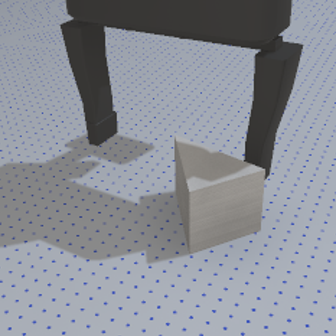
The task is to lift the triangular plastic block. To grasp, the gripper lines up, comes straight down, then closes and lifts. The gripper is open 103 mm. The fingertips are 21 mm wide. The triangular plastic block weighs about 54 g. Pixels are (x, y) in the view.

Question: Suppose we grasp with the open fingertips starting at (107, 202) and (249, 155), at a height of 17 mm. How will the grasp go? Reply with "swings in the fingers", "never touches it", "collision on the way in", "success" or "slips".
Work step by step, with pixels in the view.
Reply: Way in: clear.
The fingers overlap it by 25 mm from their tips.
Width at the pads: 17 mm
Once gripped, the pads press on it about 20° from head-on.
Weight: about 54 g
Center of mass: (207, 194), 29 mm horizontally from the middle of where it's gripped
The pads can hold that.
Answer: success
